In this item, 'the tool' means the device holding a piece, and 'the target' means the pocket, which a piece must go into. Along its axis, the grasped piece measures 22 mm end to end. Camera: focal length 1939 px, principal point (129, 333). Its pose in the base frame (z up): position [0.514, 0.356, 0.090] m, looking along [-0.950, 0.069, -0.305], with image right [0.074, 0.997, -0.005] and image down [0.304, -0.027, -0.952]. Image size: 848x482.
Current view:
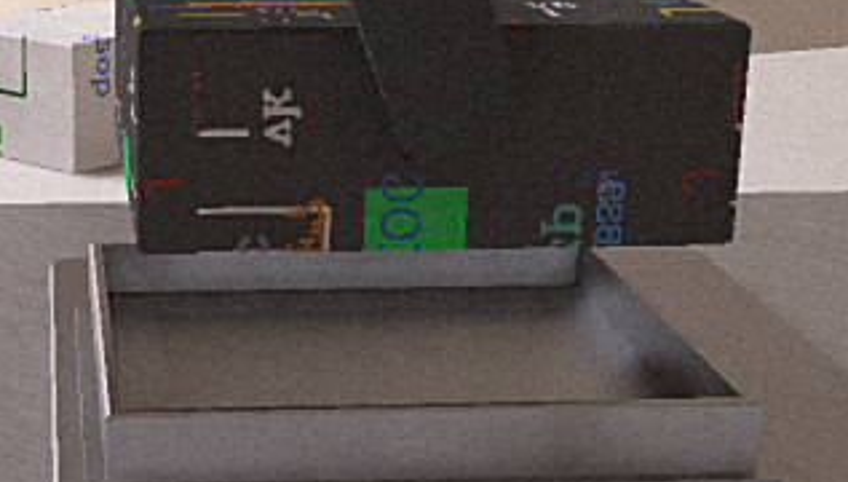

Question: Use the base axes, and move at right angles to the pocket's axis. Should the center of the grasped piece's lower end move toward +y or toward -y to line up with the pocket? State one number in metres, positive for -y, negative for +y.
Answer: -0.0003
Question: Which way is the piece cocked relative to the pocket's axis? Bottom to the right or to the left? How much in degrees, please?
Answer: 0.1 degrees right
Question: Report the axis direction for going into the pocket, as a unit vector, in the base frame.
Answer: [0.00, 0.00, -1.00]
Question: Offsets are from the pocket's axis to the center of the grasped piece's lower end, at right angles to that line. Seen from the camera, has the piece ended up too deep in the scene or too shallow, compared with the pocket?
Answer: Too shallow
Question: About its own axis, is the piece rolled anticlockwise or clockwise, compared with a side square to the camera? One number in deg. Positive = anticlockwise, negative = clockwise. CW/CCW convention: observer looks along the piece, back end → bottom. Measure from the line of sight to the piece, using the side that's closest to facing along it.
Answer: 10.2
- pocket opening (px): (381, 311)
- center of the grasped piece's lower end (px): (386, 184)
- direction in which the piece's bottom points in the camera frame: [0.01, 0.95, 0.30]
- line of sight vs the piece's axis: 77.1 degrees
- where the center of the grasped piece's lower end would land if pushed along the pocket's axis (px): (381, 315)
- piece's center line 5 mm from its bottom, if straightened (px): (387, 139)
